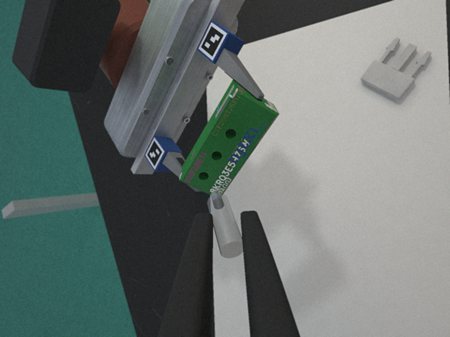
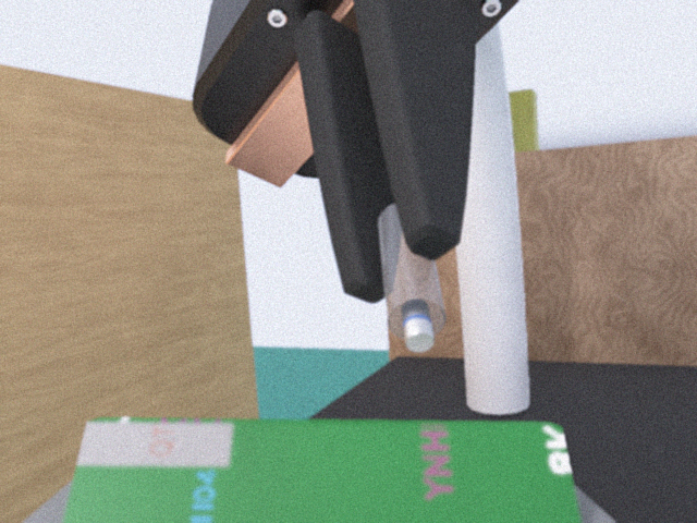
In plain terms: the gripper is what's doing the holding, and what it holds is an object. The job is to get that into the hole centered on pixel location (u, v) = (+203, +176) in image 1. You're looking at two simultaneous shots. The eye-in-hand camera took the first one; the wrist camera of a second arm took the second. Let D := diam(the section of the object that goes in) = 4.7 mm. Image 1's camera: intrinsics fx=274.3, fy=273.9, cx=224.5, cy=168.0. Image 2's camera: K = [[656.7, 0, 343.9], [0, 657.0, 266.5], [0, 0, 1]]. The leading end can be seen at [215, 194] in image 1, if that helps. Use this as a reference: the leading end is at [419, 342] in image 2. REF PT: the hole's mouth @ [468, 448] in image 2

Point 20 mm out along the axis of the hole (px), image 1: [201, 197]
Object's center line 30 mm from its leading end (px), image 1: [230, 243]
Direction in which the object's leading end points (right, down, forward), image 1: [-0.23, -0.57, 0.79]
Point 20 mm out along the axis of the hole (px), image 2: [454, 323]
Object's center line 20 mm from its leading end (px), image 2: [408, 263]
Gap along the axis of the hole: 19 mm
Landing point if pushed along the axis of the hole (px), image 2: [429, 460]
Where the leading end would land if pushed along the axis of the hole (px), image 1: [216, 173]

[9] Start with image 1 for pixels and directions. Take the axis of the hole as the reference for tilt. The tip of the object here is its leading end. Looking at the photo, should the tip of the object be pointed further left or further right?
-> It should be pointed further right.

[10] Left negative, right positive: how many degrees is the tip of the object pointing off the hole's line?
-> -13°

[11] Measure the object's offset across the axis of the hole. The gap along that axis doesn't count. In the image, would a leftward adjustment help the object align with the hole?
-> Yes

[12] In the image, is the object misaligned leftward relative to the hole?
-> No

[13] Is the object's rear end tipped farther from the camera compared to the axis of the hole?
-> Yes

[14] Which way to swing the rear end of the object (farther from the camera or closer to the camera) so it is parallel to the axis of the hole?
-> Closer

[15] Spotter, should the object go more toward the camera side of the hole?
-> No

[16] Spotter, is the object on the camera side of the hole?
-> Yes

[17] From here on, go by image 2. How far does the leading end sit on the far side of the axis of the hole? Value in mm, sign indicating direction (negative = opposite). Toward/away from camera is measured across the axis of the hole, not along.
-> 4

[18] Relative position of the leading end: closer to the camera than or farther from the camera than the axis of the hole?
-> Farther
